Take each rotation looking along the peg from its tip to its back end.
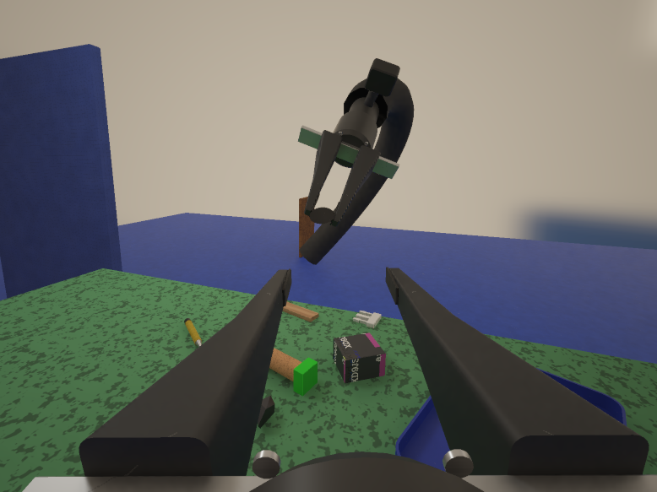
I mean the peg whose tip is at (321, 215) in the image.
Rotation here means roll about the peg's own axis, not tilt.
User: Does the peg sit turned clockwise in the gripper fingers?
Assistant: no

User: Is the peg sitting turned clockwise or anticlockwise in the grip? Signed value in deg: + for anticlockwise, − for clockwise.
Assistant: +27
